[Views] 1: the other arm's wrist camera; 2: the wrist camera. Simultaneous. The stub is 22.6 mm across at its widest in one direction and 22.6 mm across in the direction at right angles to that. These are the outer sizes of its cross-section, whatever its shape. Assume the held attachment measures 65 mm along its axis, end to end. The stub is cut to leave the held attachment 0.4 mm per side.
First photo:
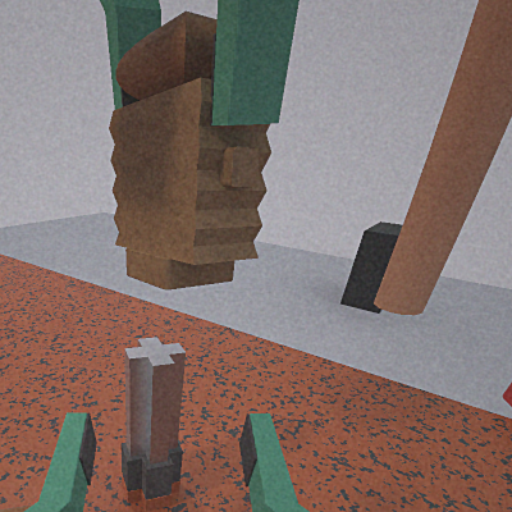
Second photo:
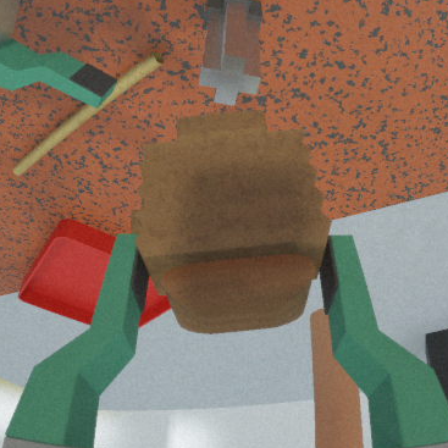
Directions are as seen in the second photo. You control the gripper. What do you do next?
Swing the held attachment's back end 6° left, pivoting on its leading end. Roll it 14° clockwise, as seen from its back end. Move the held attachment 1.3 mm right and 7.5 mm closer to the camera. Then slide it straight on.
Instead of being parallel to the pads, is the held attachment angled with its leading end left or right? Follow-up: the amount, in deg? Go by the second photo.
Left, 6°
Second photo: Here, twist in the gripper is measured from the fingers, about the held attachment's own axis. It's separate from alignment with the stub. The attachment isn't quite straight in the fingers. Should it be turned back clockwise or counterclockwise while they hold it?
It should be turned back clockwise, 2 degrees.
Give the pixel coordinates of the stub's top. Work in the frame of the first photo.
[155, 350]
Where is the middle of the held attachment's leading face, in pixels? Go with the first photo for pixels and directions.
[178, 278]
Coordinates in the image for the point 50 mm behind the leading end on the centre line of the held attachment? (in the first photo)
[183, 97]
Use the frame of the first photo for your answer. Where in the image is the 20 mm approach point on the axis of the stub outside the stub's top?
[156, 300]
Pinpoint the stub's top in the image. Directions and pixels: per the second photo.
[229, 81]
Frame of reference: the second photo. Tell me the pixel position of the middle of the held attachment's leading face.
[222, 144]
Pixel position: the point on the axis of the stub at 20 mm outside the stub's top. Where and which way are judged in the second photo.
[228, 113]
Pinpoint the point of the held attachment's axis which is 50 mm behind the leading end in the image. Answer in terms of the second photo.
[237, 272]
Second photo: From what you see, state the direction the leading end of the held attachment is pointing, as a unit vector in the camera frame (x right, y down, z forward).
[-0.08, -0.81, 0.58]
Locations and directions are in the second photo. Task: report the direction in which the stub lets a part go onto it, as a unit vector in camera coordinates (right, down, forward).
[0.03, -0.80, 0.60]
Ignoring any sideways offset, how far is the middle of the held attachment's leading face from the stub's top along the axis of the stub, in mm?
27.8 mm
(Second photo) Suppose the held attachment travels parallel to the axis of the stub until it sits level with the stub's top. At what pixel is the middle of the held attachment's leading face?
[225, 96]
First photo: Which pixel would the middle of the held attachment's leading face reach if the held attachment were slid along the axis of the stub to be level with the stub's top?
[173, 348]
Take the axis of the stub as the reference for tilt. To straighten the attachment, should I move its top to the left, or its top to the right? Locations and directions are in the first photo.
Top to the right
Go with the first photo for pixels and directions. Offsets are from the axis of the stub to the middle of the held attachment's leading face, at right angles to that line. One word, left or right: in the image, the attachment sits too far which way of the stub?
right
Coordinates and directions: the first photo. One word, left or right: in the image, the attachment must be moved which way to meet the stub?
left
